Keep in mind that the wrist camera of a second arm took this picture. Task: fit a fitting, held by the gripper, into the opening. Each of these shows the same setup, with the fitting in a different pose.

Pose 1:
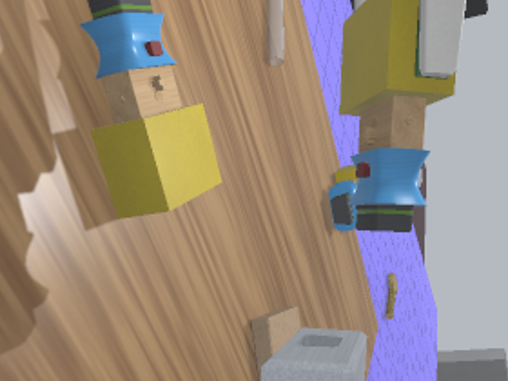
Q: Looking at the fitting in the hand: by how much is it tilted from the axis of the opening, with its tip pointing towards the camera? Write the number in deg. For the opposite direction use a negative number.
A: -0.1
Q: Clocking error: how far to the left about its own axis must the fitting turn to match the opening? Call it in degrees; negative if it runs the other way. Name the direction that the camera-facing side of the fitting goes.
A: +22.7
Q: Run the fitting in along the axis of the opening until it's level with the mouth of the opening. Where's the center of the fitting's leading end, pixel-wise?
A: (377, 344)
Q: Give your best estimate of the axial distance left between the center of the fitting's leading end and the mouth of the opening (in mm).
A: 28

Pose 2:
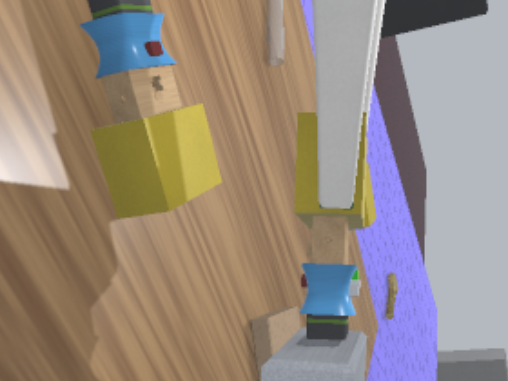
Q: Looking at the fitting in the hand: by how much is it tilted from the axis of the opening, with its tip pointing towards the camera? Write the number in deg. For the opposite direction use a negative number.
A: +6.0
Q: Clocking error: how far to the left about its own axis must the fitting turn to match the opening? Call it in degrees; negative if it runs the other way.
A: +2.5
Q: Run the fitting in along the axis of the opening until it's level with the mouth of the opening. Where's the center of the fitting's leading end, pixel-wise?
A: (327, 341)
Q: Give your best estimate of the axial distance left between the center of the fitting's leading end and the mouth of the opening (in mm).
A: 1

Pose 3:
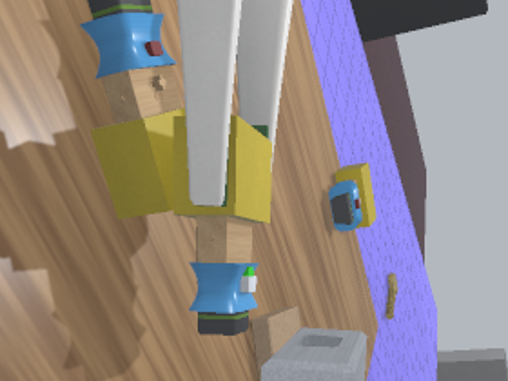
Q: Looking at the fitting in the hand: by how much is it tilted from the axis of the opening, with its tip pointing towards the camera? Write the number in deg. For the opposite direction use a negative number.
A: +2.9
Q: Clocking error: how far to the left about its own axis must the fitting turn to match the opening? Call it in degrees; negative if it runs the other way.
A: -2.0
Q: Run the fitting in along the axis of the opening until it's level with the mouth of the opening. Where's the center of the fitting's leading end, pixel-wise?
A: (224, 334)
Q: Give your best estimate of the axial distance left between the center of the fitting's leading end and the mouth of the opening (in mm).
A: 1

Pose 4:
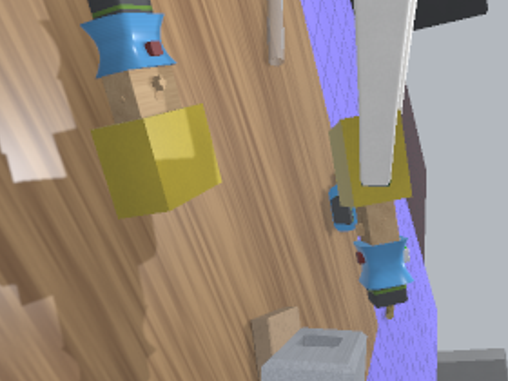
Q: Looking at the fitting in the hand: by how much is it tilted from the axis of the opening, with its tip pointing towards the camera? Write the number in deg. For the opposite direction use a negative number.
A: -4.2
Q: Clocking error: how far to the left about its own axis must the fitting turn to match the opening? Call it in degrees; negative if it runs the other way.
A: +11.7
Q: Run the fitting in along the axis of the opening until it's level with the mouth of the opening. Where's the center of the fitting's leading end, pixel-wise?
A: (386, 327)
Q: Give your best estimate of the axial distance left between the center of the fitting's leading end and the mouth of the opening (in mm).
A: 8

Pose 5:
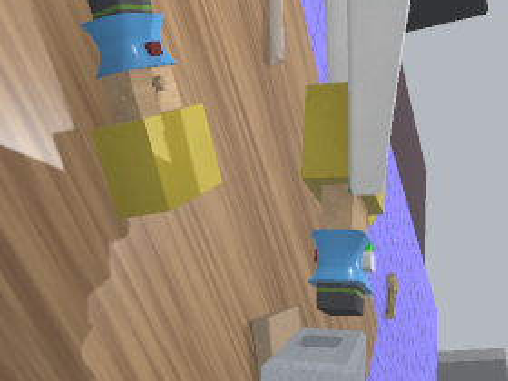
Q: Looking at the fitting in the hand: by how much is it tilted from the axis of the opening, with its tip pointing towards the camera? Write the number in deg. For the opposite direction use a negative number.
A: +13.9
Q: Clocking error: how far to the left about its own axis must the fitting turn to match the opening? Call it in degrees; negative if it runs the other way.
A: -5.9
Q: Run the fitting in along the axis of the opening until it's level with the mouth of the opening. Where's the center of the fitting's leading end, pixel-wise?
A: (339, 342)
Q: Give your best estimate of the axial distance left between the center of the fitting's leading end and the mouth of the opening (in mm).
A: 8

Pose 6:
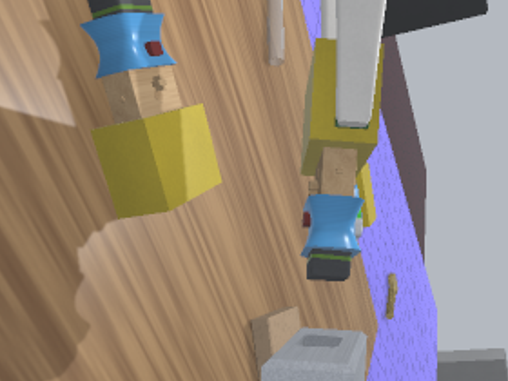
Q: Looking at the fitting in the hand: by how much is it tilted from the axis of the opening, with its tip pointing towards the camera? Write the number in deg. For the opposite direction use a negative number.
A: +9.5
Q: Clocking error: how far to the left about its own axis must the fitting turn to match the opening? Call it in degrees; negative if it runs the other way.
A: +12.3
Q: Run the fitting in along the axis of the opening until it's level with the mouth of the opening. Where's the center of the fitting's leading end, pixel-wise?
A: (324, 342)
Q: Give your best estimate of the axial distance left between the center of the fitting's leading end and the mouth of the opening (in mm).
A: 16

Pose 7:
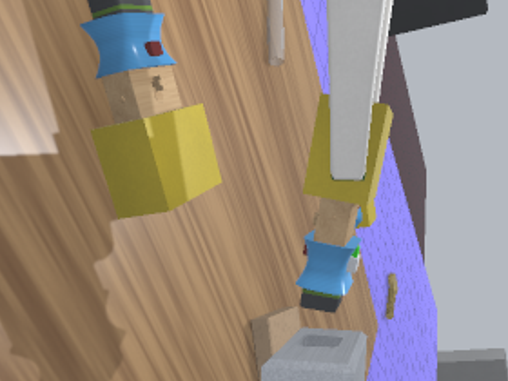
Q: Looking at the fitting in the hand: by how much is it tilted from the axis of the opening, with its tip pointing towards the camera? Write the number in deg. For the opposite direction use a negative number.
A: -7.3
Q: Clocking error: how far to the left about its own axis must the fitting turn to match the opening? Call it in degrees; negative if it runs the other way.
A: -0.1
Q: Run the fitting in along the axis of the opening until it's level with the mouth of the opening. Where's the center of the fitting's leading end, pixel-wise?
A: (319, 333)
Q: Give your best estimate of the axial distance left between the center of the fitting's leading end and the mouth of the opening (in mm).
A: 8
